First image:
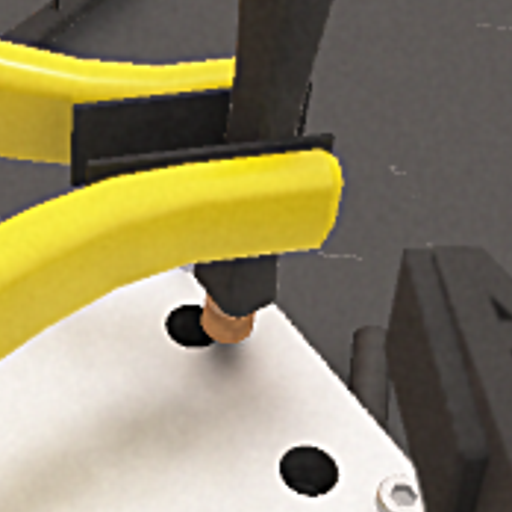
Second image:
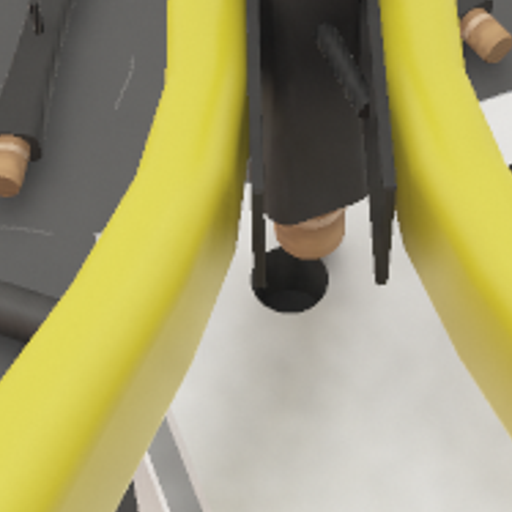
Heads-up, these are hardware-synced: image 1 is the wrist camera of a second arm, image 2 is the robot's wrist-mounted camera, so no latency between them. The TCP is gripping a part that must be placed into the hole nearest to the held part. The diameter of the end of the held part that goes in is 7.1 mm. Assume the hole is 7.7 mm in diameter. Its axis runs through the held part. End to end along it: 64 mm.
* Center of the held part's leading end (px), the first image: x=227, y=324
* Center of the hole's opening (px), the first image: x=193, y=326
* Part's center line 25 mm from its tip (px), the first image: x=249, y=199
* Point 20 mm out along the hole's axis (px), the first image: x=205, y=230
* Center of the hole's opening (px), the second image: x=289, y=279
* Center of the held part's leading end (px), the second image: x=309, y=230
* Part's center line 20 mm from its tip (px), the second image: x=309, y=107
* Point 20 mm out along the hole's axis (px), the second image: x=288, y=163
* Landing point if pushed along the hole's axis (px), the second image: x=309, y=242
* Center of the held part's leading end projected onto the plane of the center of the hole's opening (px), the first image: x=225, y=334
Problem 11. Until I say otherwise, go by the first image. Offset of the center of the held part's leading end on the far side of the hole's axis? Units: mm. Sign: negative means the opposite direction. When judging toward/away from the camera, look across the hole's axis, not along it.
-0.6
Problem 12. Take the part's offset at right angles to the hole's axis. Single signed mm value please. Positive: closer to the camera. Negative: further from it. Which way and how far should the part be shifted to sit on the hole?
-0.6
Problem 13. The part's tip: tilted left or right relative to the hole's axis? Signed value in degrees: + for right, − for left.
-1
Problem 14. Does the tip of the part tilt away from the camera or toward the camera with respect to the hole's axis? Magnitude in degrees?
Toward, 1°
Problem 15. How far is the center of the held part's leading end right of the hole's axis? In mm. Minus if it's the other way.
4.6
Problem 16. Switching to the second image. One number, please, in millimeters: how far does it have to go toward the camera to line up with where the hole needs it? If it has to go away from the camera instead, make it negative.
+4.2 mm
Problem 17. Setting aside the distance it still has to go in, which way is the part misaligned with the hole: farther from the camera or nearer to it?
Farther
